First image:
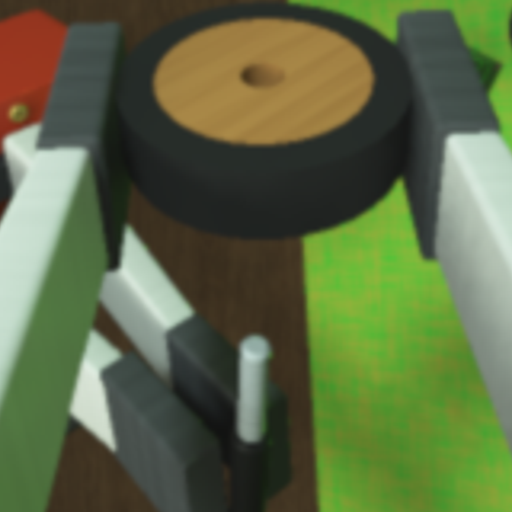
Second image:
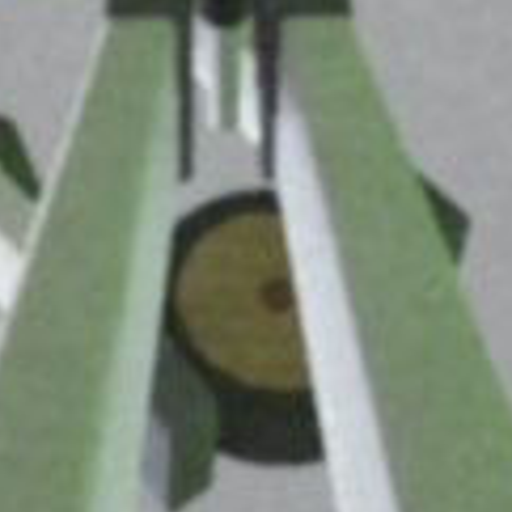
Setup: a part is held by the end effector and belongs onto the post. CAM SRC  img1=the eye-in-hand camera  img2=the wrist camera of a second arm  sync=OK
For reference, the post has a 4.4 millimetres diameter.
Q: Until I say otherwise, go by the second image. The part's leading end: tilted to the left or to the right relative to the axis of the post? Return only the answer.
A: right
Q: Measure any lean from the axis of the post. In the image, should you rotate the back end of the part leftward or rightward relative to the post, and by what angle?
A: Rightward, 3°
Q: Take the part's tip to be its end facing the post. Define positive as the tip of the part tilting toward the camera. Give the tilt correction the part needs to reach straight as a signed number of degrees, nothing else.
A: 2
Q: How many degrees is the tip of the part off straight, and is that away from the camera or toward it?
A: 2°, away from the camera
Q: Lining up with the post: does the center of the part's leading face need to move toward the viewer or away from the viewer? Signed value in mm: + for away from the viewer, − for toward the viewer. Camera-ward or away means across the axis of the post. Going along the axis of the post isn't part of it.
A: 8
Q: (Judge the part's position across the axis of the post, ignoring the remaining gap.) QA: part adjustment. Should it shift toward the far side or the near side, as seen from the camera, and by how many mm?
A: Far side, 8 mm
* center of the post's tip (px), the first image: (255, 345)
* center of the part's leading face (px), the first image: (264, 143)
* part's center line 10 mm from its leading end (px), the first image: (263, 86)
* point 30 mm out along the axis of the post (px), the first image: (263, 197)
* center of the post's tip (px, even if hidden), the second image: (225, 121)
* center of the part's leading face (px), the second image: (276, 294)
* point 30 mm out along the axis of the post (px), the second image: (226, 244)
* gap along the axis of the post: 30 mm
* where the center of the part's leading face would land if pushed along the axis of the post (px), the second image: (282, 172)
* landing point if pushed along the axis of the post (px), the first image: (257, 288)
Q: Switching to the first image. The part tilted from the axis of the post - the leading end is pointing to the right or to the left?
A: right
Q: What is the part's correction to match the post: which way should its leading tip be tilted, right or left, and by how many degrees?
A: Left, 4 degrees
